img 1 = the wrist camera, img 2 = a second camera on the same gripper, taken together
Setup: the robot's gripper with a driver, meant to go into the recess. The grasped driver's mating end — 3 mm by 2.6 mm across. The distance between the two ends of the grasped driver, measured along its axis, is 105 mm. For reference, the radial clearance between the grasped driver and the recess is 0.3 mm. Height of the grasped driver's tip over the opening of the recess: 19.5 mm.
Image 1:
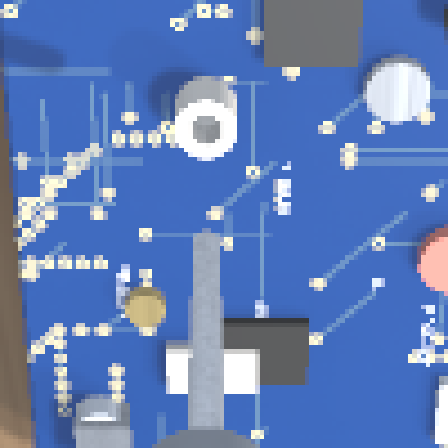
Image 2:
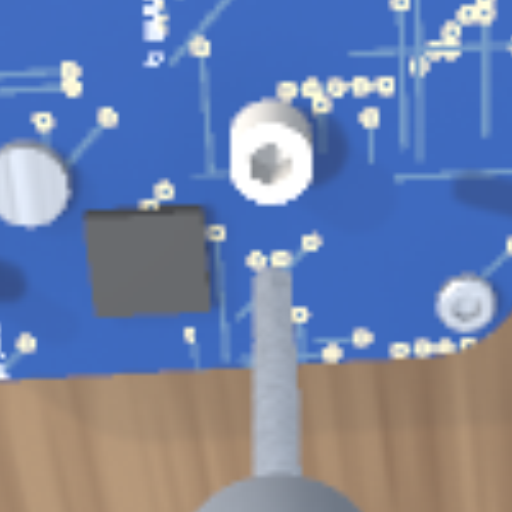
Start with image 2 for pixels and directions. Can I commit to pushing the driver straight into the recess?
Yes. It's lined up and straight, so guide it straight in.
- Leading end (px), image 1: (206, 241)
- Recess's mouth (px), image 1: (206, 130)
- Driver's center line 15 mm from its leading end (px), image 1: (206, 337)
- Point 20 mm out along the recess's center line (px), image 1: (206, 244)
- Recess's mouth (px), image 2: (270, 164)
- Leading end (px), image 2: (273, 283)
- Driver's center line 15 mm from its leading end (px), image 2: (275, 390)
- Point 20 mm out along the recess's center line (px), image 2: (272, 286)
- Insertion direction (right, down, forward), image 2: [-0.01, -0.66, 0.75]
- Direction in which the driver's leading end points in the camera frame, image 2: [-0.01, -0.66, 0.75]
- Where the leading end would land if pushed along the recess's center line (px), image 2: (271, 164)
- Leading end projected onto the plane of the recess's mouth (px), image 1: (205, 130)
